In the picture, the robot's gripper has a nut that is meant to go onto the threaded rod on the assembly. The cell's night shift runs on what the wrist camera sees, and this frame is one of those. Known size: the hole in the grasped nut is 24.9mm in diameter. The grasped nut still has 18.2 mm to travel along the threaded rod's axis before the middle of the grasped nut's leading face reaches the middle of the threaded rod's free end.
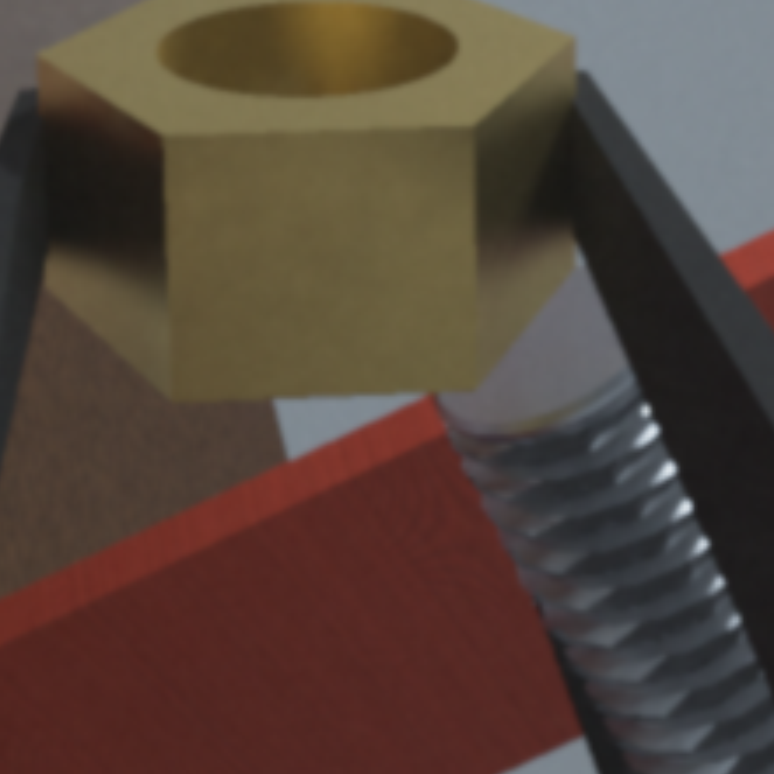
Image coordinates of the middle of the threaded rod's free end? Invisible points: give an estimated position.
(545,339)

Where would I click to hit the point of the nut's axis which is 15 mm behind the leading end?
(308,108)

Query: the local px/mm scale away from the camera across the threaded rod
5.8

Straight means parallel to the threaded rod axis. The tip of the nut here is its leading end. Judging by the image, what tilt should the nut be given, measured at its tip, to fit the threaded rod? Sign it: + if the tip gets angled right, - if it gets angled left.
25°

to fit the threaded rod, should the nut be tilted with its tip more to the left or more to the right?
right

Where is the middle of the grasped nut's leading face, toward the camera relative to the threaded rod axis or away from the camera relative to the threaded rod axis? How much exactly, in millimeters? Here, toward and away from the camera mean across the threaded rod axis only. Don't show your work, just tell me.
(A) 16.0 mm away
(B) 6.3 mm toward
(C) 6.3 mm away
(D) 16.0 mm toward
B
